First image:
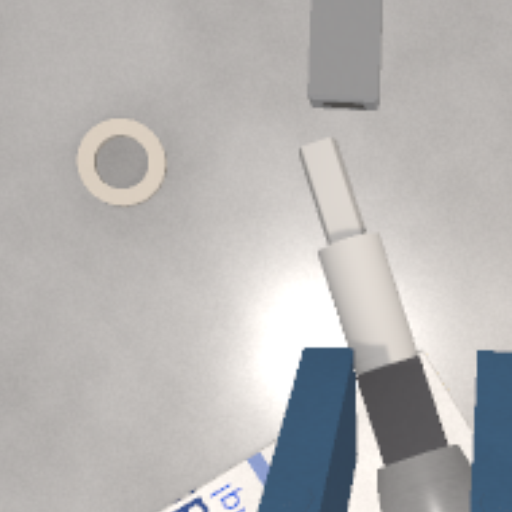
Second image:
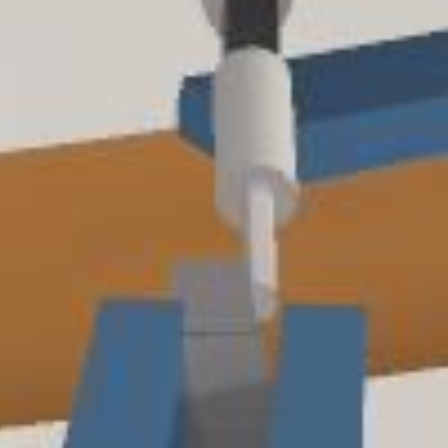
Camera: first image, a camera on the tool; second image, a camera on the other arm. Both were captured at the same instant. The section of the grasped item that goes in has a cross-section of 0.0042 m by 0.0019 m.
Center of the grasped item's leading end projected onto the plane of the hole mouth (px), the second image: [268, 333]
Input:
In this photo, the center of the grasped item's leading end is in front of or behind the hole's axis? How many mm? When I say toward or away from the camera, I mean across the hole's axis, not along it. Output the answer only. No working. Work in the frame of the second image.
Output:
Behind, 3.1 mm
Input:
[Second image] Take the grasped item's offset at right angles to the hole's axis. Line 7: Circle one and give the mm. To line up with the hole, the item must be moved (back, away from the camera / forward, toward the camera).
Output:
Forward, toward the camera, 3.1 mm
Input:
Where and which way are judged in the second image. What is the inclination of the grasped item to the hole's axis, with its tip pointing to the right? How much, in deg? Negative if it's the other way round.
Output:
-6.7
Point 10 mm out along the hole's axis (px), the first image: [340, 201]
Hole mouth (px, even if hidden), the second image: [206, 304]
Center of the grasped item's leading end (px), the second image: [261, 302]
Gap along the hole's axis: 5.0 mm
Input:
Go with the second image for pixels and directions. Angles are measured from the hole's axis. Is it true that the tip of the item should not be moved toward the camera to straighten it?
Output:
No
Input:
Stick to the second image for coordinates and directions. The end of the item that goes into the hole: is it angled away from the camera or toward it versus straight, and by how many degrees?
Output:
Away from the camera, 19.2°
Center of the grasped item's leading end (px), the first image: [316, 143]
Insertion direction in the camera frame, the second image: [0.12, 0.49, -0.86]
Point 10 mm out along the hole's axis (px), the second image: [195, 244]
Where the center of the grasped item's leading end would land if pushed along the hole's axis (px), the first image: [318, 94]
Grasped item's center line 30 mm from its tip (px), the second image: [249, 29]
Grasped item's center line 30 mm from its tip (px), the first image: [406, 424]
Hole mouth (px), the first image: [343, 105]
